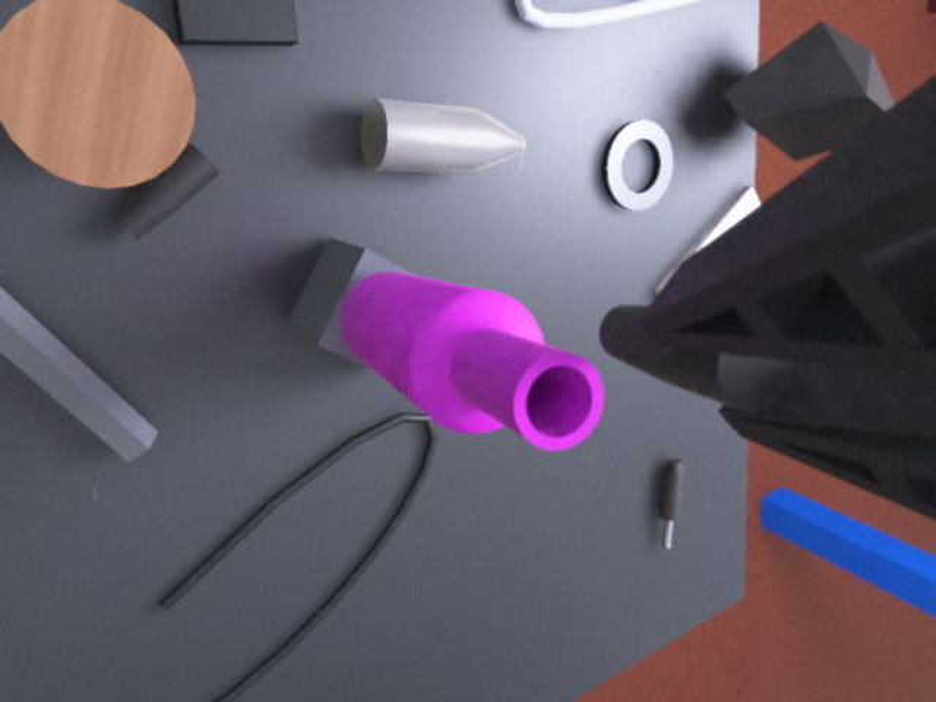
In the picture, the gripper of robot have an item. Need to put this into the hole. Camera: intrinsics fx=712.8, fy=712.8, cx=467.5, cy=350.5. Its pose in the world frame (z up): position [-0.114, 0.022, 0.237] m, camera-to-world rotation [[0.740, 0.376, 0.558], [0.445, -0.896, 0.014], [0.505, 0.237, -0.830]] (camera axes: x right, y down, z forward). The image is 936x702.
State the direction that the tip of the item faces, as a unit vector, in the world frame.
[0.22, 0.00, -0.98]
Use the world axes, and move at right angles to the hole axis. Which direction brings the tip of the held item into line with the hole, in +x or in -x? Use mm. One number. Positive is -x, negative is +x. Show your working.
Move down in the image ≈ 14.0 mm, along [0.13, -0.99, 0.03]
Move away from the camera ≈ -6.1 mm, along [0.97, 0.14, 0.21]
x: 14.0 × 0.13 + -6.1 × 0.97 = -4.1 mm
=> 4.1
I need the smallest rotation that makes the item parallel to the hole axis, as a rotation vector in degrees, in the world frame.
[0, 0, 0]
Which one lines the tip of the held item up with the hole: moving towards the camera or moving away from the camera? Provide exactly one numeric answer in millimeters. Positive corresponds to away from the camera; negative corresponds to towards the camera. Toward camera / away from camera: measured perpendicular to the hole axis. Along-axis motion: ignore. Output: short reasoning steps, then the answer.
Tip at (623, 332), hole at (559, 401)
Gap along the axis ≈ 1.1 mm
Pushed straight in, it lands at (619, 331)
Its miss has a component of 32.9 px away from the camera
Scale that way ≈ 5.36 px/mm
Offset = 32.9 / 5.36 = 6.1 mm
=> -6.1
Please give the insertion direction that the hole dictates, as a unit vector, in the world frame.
[0.21, 0.00, -0.98]
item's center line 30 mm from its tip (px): (754, 362)
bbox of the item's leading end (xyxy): [599, 304, 646, 359]
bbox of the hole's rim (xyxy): [525, 365, 592, 437]
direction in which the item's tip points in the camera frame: [-0.33, -0.15, 0.93]
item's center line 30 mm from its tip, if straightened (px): (755, 363)
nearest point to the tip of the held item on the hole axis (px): (562, 403)
